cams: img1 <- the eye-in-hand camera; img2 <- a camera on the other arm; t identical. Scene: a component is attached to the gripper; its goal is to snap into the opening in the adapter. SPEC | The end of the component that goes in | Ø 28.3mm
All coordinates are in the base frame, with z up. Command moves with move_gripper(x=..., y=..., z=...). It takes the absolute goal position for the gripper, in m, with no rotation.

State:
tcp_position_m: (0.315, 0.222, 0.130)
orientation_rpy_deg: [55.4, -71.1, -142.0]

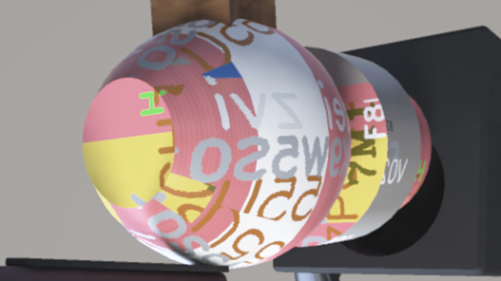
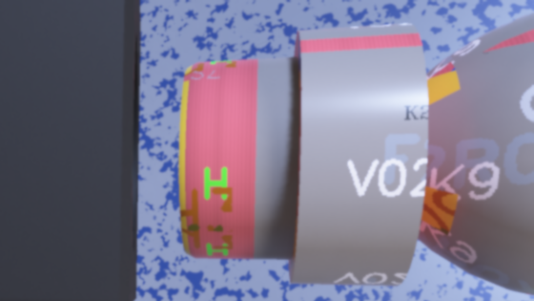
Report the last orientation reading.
[55.4, -71.1, -142.0]
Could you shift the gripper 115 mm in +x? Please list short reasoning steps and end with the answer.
Now at (0.315, 0.222, 0.130)
Move by (0.115, 0.000, 0.000)
x: 0.315 + 0.115 = 0.430
y: 0.222 + 0.000 = 0.222
z: 0.130 + 0.000 = 0.130
=> move_gripper(x=0.430, y=0.222, z=0.130)
